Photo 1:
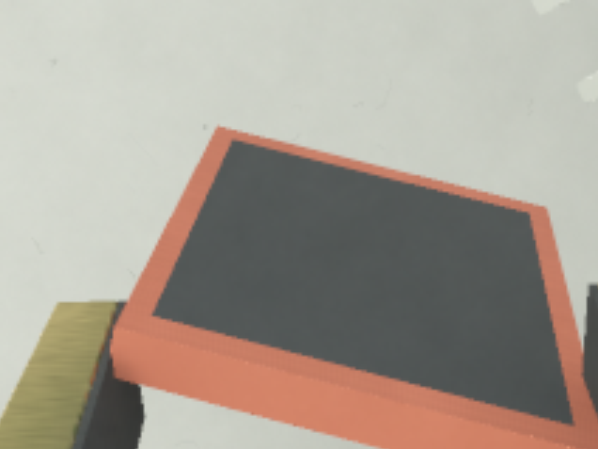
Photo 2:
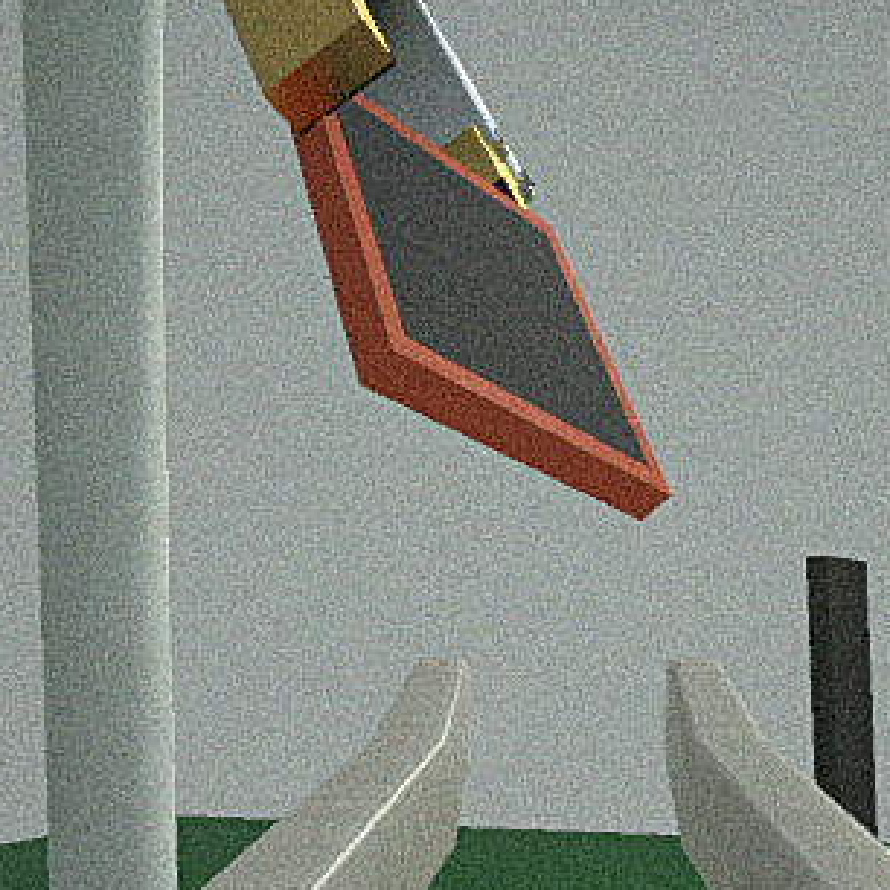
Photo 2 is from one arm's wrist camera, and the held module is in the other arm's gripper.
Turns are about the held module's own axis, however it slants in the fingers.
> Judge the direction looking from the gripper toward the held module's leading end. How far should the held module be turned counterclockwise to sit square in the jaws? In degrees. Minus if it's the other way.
16
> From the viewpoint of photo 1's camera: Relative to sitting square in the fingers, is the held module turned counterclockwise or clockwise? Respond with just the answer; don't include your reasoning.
clockwise
